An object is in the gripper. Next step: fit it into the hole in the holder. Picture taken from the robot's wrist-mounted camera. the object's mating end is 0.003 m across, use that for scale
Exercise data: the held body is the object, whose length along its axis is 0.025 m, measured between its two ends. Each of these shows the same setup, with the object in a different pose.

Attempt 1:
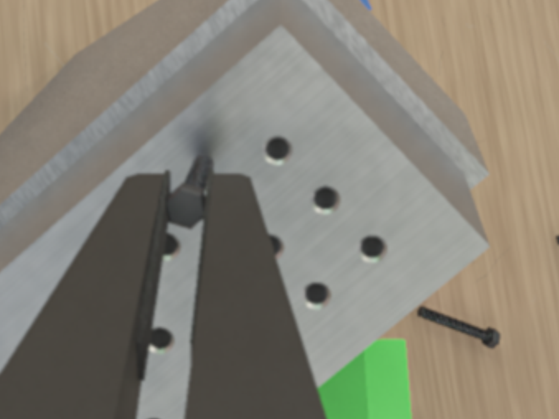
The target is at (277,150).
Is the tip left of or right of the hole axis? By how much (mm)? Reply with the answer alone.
left, 10.0 mm
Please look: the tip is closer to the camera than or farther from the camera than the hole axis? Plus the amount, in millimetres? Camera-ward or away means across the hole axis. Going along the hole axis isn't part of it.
farther, 2.8 mm

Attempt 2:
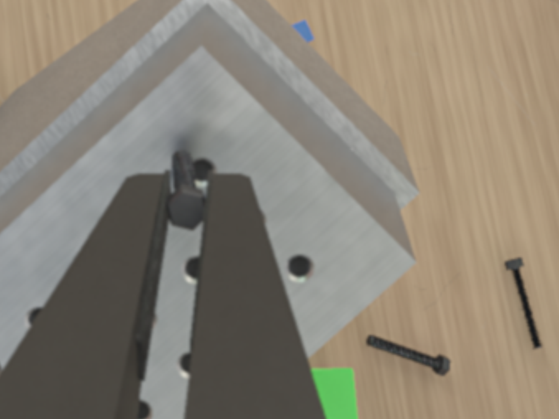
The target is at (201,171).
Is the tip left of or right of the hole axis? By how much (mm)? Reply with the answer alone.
left, 3.0 mm
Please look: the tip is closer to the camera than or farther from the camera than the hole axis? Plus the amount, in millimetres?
closer, 1.6 mm
